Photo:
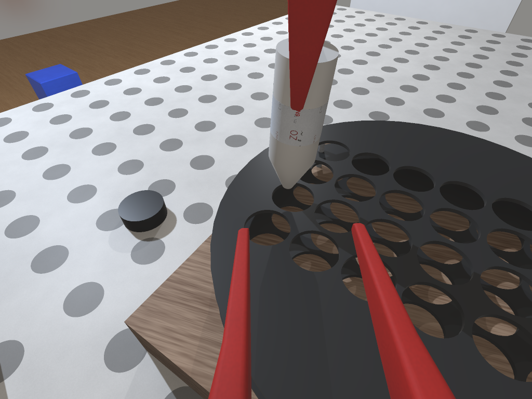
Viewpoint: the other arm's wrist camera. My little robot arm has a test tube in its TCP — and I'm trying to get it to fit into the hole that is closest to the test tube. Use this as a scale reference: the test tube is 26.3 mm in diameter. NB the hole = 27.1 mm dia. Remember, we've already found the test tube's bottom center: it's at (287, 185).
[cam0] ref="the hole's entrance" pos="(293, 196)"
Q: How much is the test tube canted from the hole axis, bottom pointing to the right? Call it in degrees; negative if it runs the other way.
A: -3

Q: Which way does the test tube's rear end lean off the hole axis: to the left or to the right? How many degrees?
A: 3 deg right

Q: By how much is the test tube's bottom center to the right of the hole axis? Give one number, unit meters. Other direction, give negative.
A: -0.0039

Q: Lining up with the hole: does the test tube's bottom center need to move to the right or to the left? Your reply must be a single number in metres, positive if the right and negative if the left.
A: 0.0039

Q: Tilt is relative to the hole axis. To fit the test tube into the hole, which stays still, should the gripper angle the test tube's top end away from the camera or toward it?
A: Angle the top end 3 degrees away from the camera.

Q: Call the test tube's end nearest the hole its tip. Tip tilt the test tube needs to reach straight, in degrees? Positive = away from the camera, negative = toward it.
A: -3°
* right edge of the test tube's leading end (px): (292, 185)
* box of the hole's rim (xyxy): [271, 182, 314, 211]
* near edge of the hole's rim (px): (292, 211)
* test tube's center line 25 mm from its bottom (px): (292, 153)
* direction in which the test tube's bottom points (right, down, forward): [-0.05, 0.67, 0.74]
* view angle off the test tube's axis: 45 deg
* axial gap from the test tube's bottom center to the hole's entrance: 0.0090 m
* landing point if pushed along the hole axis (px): (287, 195)
